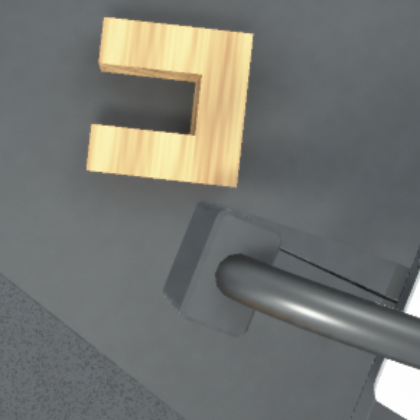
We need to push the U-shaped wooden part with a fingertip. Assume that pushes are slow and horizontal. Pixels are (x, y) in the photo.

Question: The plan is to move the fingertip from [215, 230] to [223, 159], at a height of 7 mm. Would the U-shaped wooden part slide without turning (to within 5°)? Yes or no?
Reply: No
